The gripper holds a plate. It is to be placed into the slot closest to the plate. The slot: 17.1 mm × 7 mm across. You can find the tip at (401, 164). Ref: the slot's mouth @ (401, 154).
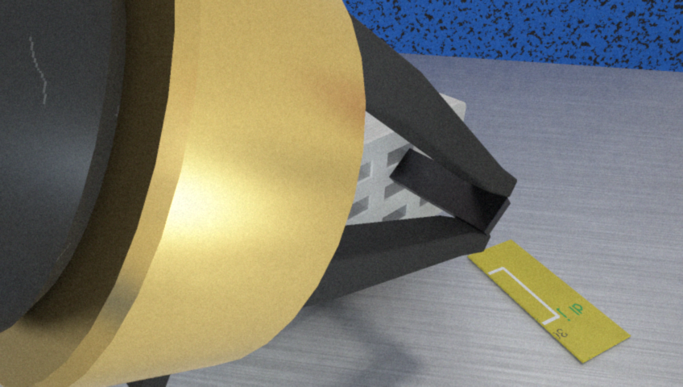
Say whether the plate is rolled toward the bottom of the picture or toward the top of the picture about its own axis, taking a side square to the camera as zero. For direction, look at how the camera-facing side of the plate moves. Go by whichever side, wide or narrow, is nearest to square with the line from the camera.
Up
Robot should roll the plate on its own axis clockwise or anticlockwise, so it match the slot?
clockwise
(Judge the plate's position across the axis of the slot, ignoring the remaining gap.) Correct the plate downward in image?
No
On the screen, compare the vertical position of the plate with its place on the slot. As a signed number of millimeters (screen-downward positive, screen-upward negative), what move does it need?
-4.1 mm
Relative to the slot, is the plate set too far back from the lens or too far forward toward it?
Too far back from the lens, 3.1 mm.
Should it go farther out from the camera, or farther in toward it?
Farther in toward the camera, 3.1 mm.
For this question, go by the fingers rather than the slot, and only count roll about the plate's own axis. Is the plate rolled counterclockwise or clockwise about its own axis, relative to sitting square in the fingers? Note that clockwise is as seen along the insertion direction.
Clockwise
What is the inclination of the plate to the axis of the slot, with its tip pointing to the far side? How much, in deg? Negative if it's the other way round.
1
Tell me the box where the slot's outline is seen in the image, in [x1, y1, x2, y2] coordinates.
[387, 141, 415, 168]
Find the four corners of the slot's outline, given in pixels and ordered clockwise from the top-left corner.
(388, 154), (415, 141), (413, 155), (387, 168)
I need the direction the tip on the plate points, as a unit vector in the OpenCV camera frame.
[-0.66, -0.43, 0.61]
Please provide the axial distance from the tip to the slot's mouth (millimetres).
0.3
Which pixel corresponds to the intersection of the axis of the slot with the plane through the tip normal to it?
(402, 154)
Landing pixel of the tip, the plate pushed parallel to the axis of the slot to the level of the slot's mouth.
(400, 164)
